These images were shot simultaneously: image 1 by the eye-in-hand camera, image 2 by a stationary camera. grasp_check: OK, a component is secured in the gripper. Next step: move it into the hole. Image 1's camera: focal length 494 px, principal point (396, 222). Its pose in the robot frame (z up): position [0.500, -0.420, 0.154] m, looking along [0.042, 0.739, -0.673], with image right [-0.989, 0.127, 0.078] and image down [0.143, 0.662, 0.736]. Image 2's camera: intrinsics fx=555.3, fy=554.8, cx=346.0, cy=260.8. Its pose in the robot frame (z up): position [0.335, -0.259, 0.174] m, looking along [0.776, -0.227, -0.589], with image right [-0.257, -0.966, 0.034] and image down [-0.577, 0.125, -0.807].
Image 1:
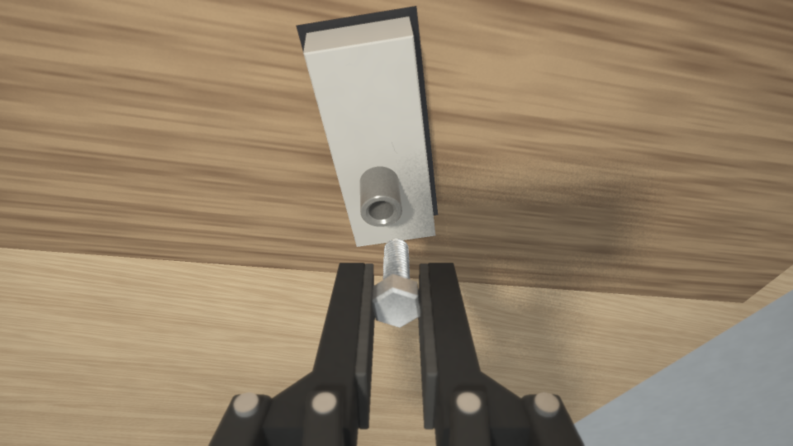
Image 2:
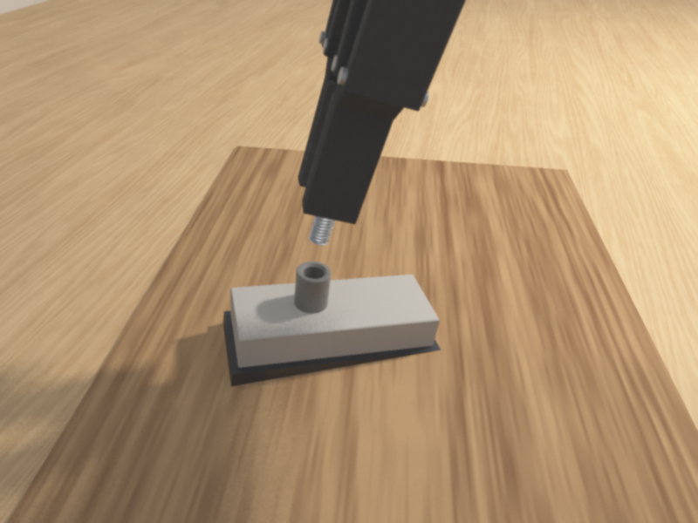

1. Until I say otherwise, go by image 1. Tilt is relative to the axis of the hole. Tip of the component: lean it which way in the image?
Left

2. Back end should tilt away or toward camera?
away

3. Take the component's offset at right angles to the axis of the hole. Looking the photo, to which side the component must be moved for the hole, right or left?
Left

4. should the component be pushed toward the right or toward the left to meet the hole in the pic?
toward the left

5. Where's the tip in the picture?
(396, 248)

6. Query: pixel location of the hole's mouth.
(381, 212)

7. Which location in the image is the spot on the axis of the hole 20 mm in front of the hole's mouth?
(384, 255)

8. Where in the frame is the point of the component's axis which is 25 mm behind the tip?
(396, 300)

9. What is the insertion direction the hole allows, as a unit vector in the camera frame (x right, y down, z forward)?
[-0.07, -0.68, 0.73]

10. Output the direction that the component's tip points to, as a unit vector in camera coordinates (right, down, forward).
[0.00, -0.53, 0.85]

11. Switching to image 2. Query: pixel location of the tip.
(318, 240)

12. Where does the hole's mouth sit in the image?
(313, 270)

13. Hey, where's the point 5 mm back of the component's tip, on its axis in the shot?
(321, 229)

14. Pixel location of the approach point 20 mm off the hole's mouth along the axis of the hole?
(317, 229)

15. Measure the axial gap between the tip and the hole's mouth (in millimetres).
17.4 mm

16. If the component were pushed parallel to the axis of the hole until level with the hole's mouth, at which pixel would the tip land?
(314, 276)

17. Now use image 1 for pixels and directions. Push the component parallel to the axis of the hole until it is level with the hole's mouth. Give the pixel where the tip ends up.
(393, 211)
